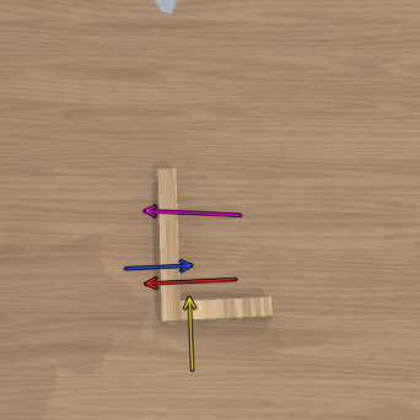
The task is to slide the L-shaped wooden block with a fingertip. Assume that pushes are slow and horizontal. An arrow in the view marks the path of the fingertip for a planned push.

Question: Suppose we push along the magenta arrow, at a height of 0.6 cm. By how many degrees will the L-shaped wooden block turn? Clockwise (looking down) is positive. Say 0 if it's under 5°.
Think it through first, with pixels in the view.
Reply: The push goes from (240, 215) to (145, 210).
In the view, it goes mostly left.
The center of mass is at (189, 268).
The push's line passes above the center of mass.
Pushing left, above the center of mass, turns it counterclockwise.
Answer: -23
